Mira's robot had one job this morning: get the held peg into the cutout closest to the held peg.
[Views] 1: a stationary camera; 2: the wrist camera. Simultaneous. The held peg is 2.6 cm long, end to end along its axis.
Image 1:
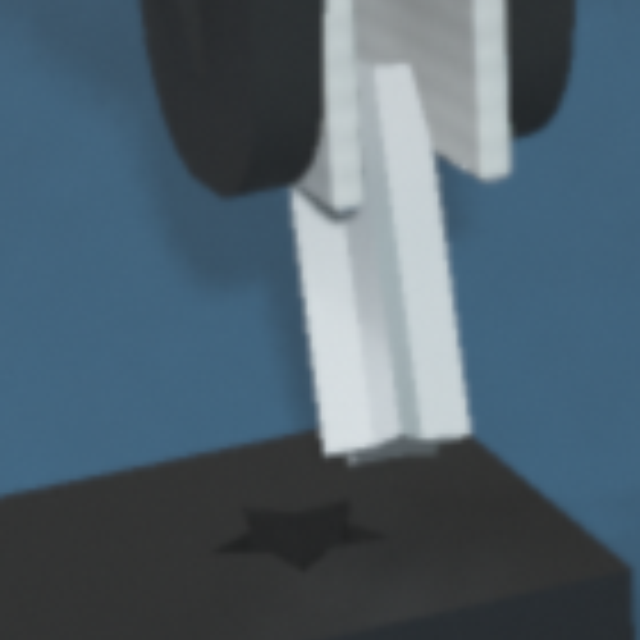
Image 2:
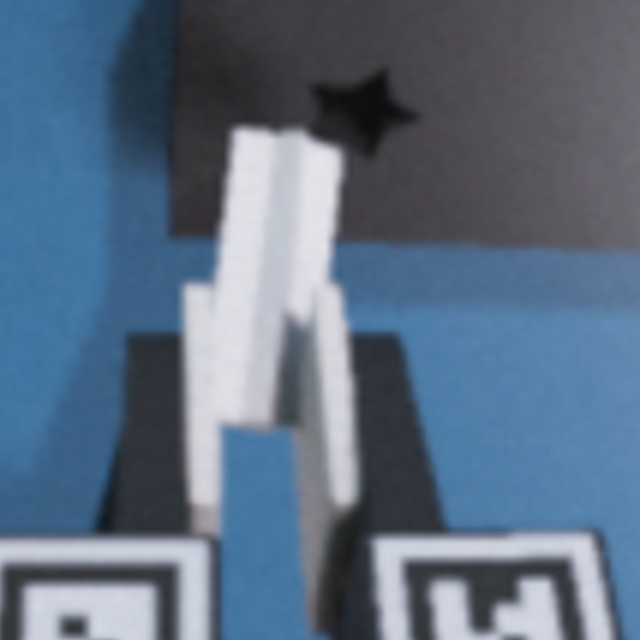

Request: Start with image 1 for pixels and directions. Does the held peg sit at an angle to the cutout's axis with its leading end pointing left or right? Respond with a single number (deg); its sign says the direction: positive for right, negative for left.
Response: 4
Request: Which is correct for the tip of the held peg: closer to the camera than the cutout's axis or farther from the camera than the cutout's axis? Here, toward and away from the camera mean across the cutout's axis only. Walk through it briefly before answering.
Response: Image 1: leading end at (396, 448), cutout at (299, 533)
Image 2: leading end at (282, 145), cutout at (358, 115)
Let g be the gap along the axis, d the offset away from image 1's camera, and s the offset to the right in image 1
s ≈ 7.0 mm
In image 1 it looks 5.3 mm out along the axis: 0.92 g + 0.4 d - 0.01 s = 5.3
In image 2 it looks -7.2 mm across the axis (right is positive): -0.56 d - 0.83 s = -7.2
Solving: g = 4.8 mm, d = 2.5 mm
Final answer: farther
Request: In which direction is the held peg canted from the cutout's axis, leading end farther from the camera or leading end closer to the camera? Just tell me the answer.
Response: closer
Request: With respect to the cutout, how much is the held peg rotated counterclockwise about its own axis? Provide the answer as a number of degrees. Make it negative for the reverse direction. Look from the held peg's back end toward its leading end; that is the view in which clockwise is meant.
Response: 2
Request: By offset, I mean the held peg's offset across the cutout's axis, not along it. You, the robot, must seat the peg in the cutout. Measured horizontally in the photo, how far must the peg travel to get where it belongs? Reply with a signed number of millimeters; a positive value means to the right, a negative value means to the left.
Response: -7.0 mm
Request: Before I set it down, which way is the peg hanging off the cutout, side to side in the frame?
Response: Right
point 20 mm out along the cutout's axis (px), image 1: (279, 255)
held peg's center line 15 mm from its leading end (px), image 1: (368, 235)
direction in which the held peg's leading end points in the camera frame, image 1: [0.12, 0.99, -0.06]
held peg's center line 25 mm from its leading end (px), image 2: (249, 413)
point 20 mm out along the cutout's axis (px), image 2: (381, 268)
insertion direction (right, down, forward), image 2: [0.01, -0.79, 0.61]
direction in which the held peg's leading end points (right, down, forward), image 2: [0.14, -0.99, 0.10]
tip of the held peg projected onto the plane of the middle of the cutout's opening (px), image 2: (279, 112)
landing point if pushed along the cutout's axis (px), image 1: (399, 511)
